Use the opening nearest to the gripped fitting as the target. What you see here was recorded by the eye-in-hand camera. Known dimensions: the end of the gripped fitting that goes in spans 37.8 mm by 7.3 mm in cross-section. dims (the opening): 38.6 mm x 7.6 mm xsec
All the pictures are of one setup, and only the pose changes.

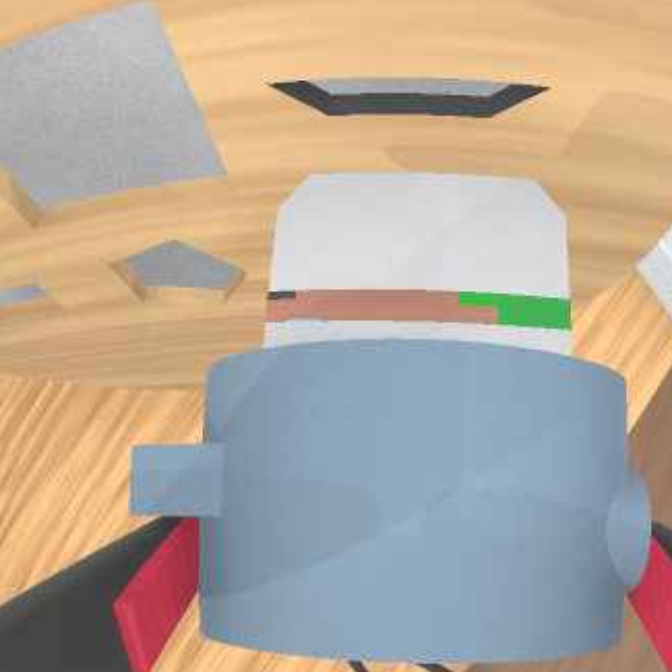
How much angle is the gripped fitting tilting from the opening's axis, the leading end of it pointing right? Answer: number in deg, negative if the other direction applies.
0
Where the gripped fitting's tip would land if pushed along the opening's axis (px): [424, 131]
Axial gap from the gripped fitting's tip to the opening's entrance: 10.9 mm

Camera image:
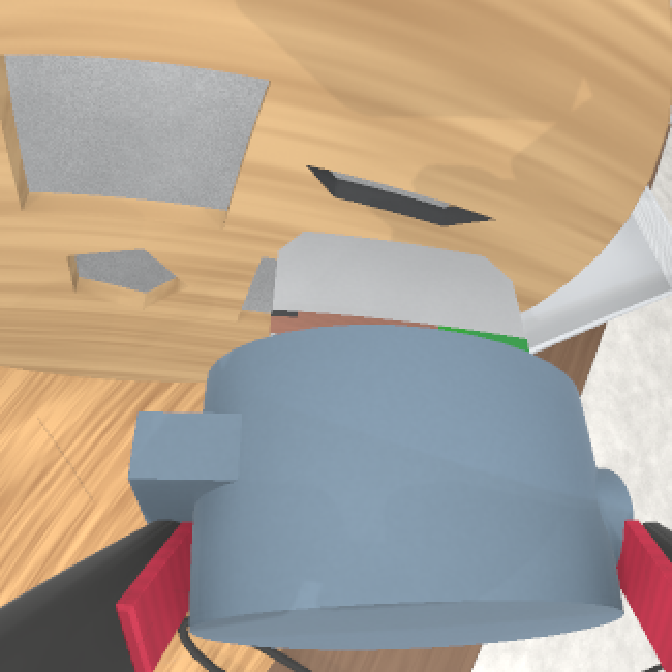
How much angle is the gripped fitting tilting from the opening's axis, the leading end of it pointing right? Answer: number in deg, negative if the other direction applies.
-5
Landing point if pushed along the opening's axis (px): [397, 179]
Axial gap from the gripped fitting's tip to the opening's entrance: 16.8 mm
